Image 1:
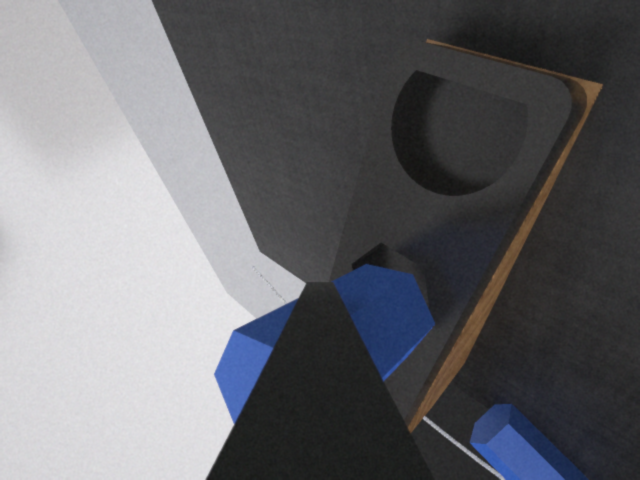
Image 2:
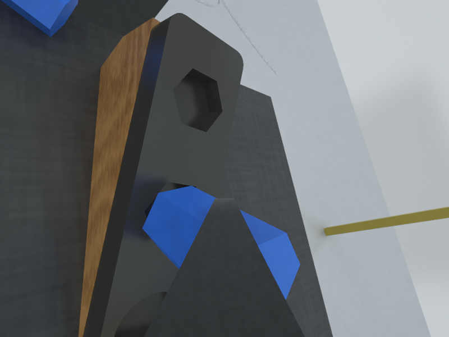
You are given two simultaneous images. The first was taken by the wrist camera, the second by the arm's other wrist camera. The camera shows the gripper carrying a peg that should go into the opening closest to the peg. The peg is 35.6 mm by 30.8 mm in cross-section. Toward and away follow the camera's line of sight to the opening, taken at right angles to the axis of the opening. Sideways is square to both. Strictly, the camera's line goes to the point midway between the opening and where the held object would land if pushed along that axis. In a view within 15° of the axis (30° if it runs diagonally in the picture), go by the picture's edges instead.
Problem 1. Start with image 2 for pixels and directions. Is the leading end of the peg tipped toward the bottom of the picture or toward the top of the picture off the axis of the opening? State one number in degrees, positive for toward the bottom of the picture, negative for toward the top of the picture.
-7
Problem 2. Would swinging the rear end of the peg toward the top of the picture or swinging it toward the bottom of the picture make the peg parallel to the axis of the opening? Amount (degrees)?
7° up
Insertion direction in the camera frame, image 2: [-0.67, -0.10, 0.73]
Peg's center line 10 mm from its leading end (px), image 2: (186,225)
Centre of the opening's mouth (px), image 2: (176,213)
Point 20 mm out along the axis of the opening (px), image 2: (198,222)
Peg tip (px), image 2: (176,218)
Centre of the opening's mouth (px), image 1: (388,289)
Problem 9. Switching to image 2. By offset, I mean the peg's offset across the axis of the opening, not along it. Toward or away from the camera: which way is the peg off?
Toward the camera
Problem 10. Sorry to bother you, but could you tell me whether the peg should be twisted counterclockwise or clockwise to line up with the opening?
Clockwise
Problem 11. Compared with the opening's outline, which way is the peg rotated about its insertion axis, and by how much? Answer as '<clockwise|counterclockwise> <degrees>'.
counterclockwise 20
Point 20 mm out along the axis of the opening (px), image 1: (357,310)
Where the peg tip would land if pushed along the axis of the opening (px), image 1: (402,298)
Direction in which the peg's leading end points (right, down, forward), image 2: [-0.60, -0.20, 0.77]
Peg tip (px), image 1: (386,309)
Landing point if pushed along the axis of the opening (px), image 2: (165,213)
